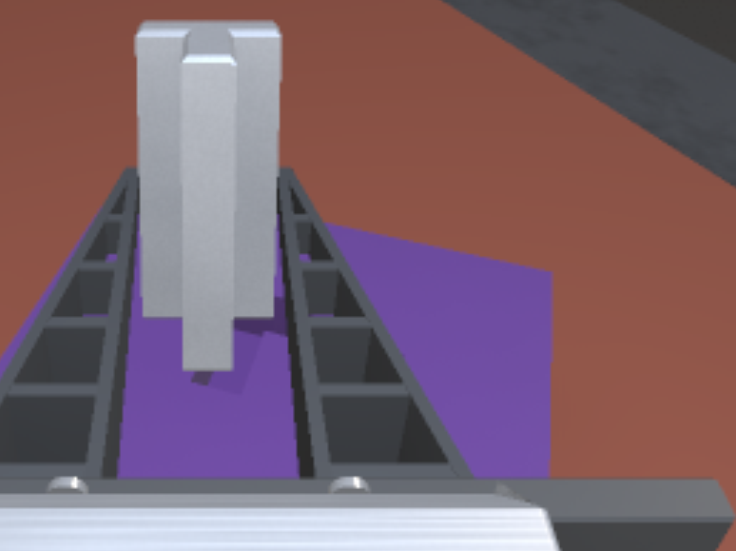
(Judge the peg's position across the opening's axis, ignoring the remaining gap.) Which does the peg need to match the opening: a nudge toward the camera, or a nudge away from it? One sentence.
It needs a nudge away from the camera.
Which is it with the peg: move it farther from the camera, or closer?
Move it farther from the camera, 10.8 mm.
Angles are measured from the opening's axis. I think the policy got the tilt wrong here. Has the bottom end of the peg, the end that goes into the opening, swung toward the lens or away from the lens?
toward
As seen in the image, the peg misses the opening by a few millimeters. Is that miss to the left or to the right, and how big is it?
To the left, 6.1 mm
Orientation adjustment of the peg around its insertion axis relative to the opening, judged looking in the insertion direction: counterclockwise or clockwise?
clockwise
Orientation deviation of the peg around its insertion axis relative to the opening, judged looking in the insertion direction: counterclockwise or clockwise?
counterclockwise
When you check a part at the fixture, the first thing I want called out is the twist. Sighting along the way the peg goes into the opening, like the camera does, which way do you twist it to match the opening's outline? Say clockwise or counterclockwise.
clockwise
